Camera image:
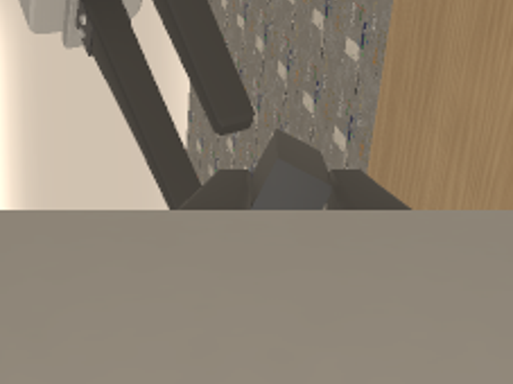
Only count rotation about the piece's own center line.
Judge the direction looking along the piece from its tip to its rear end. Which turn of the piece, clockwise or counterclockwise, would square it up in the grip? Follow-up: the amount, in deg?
Clockwise, 28 degrees
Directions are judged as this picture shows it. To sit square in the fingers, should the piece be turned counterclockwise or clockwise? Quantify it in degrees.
Counterclockwise, 28 degrees
